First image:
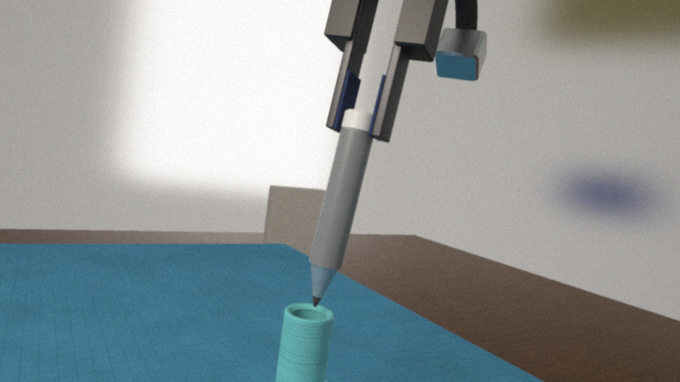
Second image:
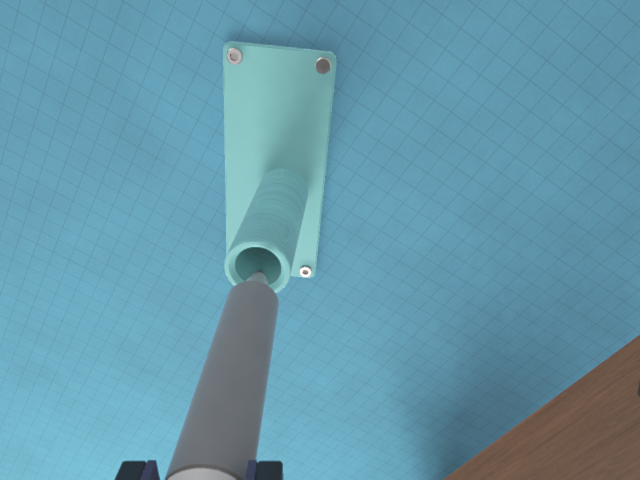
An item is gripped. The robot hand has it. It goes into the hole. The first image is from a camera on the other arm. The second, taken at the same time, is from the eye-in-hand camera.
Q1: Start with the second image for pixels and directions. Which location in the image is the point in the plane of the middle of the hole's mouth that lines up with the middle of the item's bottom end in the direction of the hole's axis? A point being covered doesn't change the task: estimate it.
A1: [261, 266]
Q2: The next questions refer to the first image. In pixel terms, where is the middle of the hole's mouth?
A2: [309, 311]
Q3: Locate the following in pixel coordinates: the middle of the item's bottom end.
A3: [314, 306]
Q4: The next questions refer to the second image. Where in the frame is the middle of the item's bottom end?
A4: [260, 271]
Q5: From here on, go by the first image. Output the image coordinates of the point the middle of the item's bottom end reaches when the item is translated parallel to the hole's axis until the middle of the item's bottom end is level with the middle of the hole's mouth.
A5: [314, 311]
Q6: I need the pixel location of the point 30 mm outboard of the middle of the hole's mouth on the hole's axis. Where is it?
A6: [317, 252]
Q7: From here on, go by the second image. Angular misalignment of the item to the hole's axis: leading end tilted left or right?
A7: Left
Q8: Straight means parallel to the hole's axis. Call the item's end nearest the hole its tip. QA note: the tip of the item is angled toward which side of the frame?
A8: Left
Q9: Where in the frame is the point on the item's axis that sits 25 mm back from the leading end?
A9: [251, 309]
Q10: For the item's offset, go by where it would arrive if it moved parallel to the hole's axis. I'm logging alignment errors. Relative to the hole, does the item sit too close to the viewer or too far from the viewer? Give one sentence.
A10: It sits too close to the viewer.
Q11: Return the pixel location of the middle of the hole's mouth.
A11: [257, 269]
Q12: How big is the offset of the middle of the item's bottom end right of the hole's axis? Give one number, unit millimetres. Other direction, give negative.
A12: 1.3
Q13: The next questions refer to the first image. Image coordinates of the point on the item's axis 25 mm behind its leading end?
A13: [326, 257]
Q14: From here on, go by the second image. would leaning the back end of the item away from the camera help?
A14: yes
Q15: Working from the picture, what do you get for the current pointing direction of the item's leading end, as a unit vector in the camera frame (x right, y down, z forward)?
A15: [0.00, -0.42, 0.91]
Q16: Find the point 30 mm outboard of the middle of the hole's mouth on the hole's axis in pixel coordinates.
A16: [239, 323]
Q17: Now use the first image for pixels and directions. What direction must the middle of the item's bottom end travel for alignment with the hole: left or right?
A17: Left
